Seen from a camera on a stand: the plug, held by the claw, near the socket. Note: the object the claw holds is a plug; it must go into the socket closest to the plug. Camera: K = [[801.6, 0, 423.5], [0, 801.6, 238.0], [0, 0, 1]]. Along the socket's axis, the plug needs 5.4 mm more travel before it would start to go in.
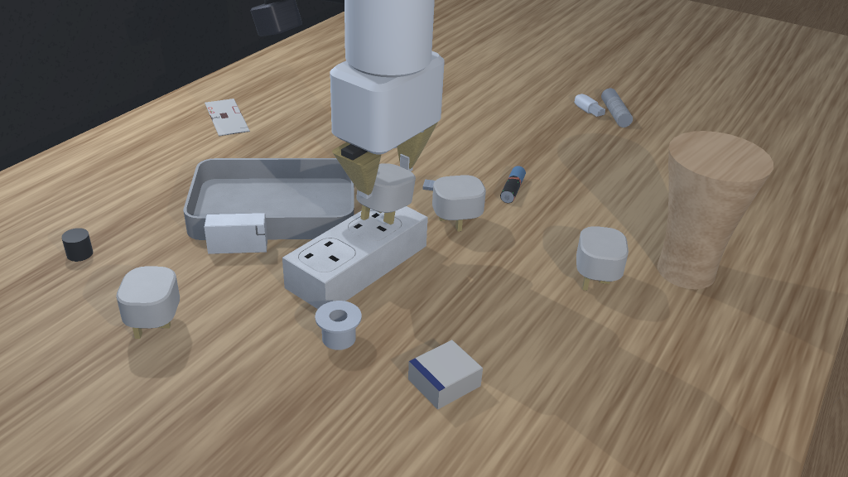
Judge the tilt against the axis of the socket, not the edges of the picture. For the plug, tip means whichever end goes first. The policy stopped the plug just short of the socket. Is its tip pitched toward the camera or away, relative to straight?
Its tip is pitched toward the camera.
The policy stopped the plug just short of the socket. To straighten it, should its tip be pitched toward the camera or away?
Its tip should be pitched away from the camera.
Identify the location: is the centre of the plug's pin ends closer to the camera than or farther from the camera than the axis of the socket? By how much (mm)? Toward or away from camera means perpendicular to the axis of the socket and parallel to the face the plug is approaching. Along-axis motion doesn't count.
0.8 mm farther
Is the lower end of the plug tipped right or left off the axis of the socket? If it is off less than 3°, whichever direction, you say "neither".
left
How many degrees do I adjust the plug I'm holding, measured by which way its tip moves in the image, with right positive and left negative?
6°
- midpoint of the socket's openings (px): [375, 225]
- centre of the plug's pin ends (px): [381, 219]
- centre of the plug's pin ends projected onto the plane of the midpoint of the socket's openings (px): [381, 224]
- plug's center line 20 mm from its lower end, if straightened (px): [381, 199]
